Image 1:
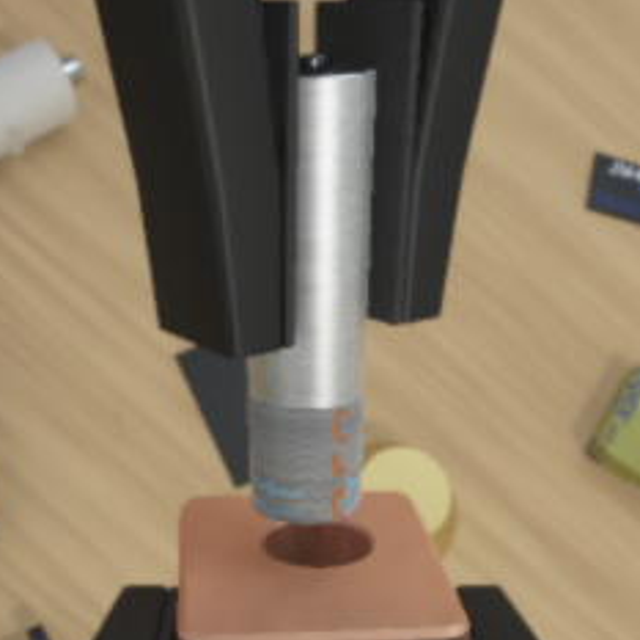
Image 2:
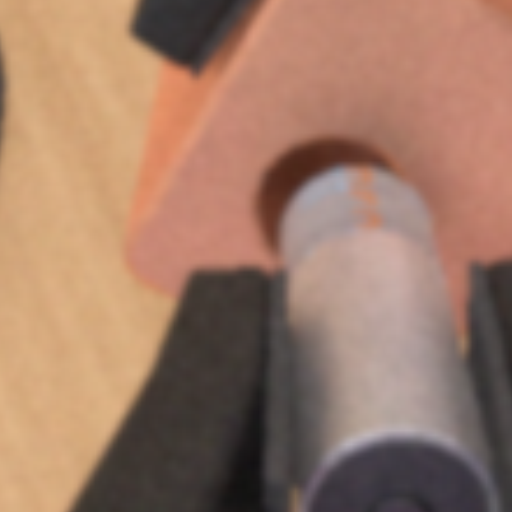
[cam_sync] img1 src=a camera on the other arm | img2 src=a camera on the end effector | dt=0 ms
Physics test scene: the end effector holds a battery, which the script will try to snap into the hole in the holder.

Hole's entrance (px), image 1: (317, 540)
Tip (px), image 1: (305, 502)
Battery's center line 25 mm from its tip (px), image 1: (306, 309)
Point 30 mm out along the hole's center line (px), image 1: (323, 315)
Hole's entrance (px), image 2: (332, 211)
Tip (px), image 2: (356, 236)
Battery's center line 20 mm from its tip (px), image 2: (370, 329)
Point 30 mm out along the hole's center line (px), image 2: (339, 355)
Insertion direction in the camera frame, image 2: [0.02, -0.48, 0.88]
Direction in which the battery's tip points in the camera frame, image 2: [-0.01, -0.46, 0.89]
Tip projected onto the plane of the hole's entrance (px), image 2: (354, 210)
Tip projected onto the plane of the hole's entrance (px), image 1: (304, 544)
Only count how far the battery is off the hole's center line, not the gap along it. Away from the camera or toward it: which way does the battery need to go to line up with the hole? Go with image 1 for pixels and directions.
away
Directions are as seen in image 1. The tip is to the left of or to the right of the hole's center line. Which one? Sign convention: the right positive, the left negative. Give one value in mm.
-1.6
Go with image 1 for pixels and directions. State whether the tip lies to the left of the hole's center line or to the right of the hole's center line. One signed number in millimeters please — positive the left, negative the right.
1.6
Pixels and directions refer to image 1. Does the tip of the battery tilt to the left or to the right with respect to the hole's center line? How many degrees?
1° right
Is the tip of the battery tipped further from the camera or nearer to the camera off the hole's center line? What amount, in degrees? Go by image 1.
2° further
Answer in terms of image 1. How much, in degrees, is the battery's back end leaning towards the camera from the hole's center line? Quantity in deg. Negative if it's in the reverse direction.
2
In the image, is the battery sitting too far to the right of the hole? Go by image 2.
Yes
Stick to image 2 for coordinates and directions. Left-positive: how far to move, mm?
2.1 mm
